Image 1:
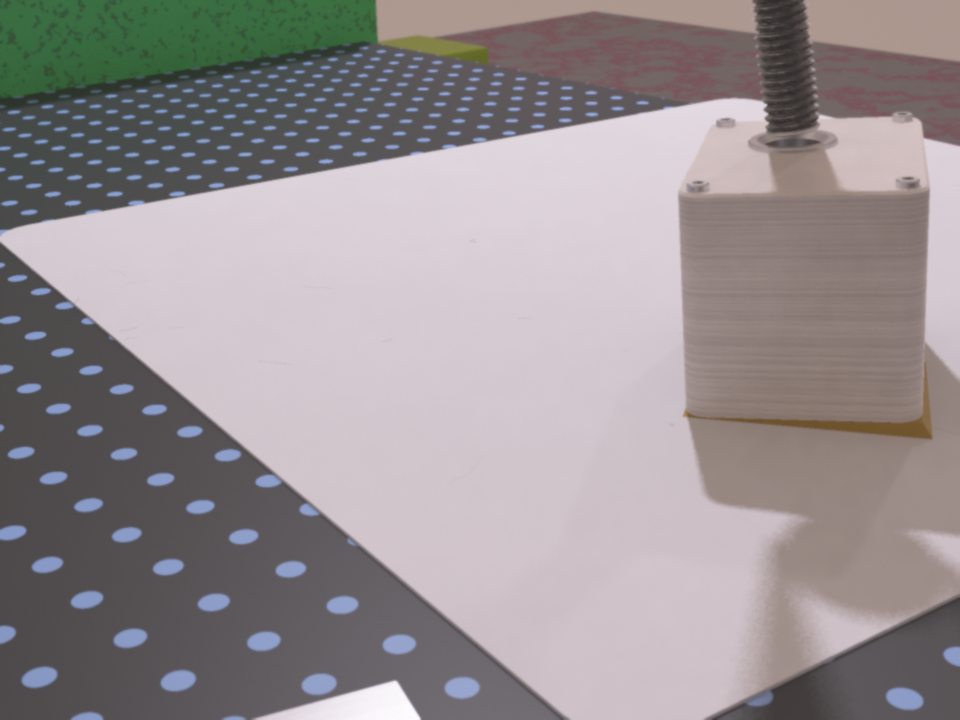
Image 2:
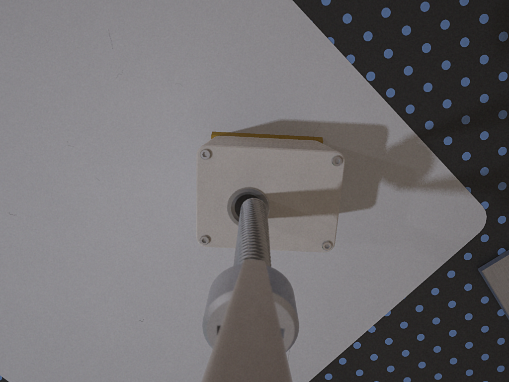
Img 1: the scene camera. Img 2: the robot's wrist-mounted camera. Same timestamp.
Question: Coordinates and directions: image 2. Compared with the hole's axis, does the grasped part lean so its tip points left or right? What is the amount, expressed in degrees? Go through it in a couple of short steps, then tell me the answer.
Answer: Tip at (253, 209)
50 mm back along its center line: (252, 256)
If it were straight, that would be at (253, 246)
The difference has a component of 0.5 px left
At about 2.29 px/mm, that's 0.5 / 2.29 = 0.2 mm
Its tail end leans asin(0.2 / 50) = 0° that way
Answer: 0°
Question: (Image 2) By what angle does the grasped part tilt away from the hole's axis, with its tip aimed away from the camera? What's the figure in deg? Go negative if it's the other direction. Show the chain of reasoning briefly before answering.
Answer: If it were straight, the grasped part would be seen about 18° from end-on
It's seen about 24° from end-on
Its tail end leans 24 - 18 = 6° away from the camera, so its tip points towards the camera
Answer: -6
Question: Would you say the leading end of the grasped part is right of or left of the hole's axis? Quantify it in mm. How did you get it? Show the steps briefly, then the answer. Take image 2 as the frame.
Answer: Tip at (253, 209), hole at (248, 208)
Gap along the axis ≈ 3.1 mm
Pushed straight in, it lands at (253, 208)
Its miss has a component of 5.5 px right
Scale that way ≈ 1.67 px/mm
Offset = 5.5 / 1.67 = 3.3 mm
Answer: 3.3 mm right
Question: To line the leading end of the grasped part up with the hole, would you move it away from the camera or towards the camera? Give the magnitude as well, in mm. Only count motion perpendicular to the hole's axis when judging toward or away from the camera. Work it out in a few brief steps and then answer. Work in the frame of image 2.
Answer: Image 2: tip at (253, 209), hole at (248, 208)
Image 1: tip at (793, 130), hole at (792, 138)
Let g be the gap along the axis, d the offset away from image 2's camera, and s the offset to the right in image 2
s ≈ 3.3 mm
In image 2 it looks 0.5 mm out along the axis: 0.31 g + 0.95 d - 0.03 s = 0.5
In image 1 it looks 2.3 mm out along the axis: 0.97 g + 0.01 d - 0.23 s = 2.3
Solving: g = 3.2 mm, d = -0.4 mm
Answer: 0.4 mm away
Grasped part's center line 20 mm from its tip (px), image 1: (785, 61)
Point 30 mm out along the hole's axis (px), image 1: (792, 34)
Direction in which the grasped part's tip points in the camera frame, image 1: [0.18, 0.92, 0.34]
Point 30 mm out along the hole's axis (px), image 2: (247, 226)
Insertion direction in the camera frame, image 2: [0.00, -0.25, 0.97]
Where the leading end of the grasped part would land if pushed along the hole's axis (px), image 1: (793, 141)
